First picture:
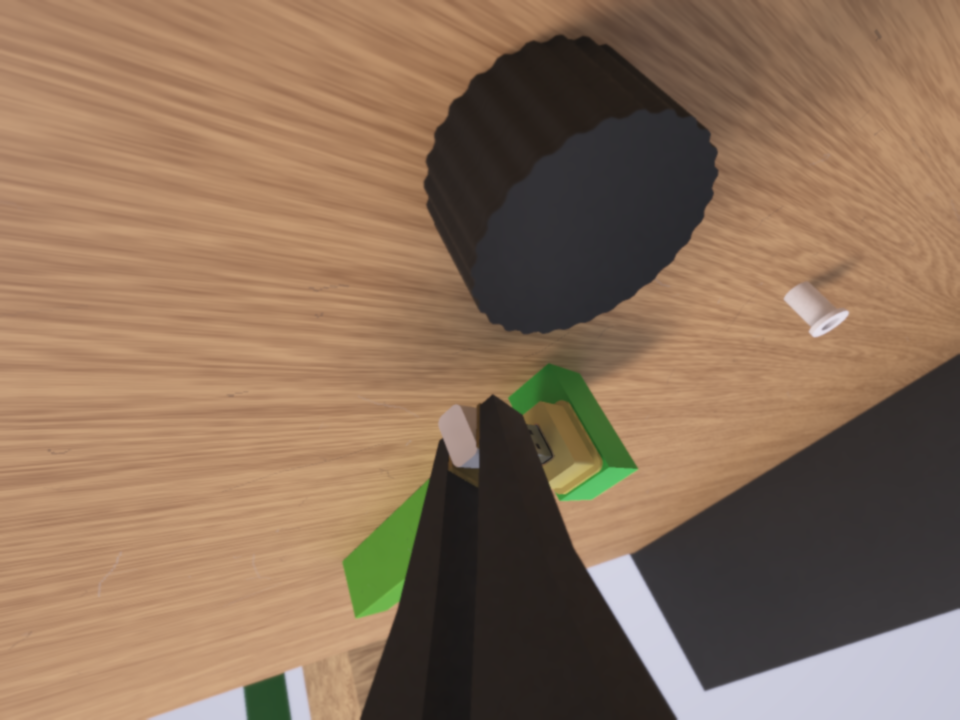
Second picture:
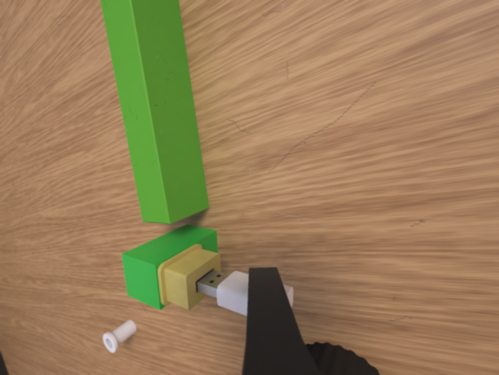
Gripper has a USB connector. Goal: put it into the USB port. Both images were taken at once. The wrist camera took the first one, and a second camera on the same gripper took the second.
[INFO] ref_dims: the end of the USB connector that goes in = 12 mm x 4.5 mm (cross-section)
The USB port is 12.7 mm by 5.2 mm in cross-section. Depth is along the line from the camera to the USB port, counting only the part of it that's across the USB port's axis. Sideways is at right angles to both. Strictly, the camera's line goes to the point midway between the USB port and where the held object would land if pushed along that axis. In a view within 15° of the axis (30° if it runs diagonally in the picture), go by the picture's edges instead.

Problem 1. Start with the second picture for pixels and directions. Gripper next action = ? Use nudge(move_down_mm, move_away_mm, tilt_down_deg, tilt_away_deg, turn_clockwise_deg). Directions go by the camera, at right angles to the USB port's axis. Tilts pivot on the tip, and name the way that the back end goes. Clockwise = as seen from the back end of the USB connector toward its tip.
nudge(0.0, 0.0, 0, 0, 0)
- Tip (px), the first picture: (539, 444)
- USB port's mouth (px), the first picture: (539, 444)
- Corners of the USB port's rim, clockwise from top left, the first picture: (526, 432), (536, 423), (554, 456), (542, 465)
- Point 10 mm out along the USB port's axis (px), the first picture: (521, 442)
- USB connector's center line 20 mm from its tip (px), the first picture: (501, 440)
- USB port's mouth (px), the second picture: (205, 279)
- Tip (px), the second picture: (205, 279)
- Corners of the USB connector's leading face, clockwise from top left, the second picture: (196, 282), (213, 269), (213, 277), (197, 291)
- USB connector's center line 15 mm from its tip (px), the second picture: (232, 288)
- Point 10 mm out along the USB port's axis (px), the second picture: (223, 285)
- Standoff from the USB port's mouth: 0 mm
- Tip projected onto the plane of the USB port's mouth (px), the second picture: (205, 279)
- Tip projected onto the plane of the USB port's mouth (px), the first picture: (539, 444)
